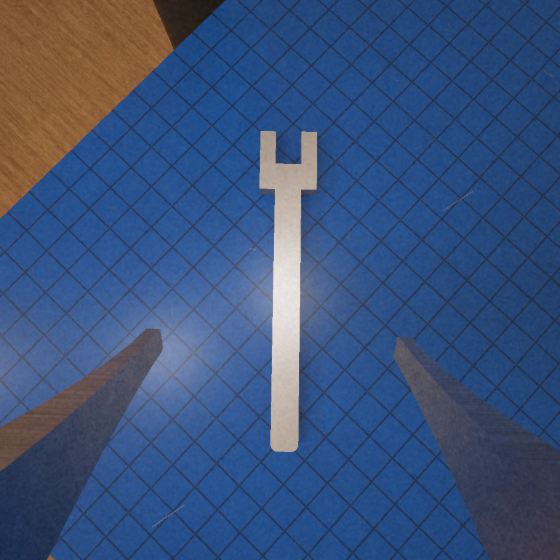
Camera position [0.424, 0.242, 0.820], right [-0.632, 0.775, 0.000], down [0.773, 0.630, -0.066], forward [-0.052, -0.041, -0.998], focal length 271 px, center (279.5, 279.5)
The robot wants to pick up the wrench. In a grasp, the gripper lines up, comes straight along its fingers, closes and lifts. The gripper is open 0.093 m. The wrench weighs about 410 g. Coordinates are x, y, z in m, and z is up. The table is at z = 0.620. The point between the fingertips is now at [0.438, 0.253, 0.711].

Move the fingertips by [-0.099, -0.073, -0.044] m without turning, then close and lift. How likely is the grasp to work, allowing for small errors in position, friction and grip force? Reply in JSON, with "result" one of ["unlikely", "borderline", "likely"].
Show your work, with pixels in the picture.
Open fingertips: [210, 116] and [367, 121]
Their height above the table: 0.047 m
Way in: clear.
Between the pads: nothing. They close 0.037 m short of it.
Answer: {"result": "unlikely"}

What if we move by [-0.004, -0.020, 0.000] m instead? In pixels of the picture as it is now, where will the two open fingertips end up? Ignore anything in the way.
[130, 298] and [362, 305]

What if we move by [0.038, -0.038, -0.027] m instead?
[77, 340] and [264, 347]

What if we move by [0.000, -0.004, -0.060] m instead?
[199, 320] and [349, 325]

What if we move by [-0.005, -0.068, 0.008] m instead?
[25, 216] and [269, 224]

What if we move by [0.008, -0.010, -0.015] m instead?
[147, 332] and [353, 339]

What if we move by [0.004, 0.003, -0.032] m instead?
[188, 338] and [368, 344]

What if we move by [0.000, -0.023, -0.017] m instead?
[140, 301] and [340, 308]

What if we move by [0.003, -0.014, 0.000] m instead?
[131, 321] and [363, 329]
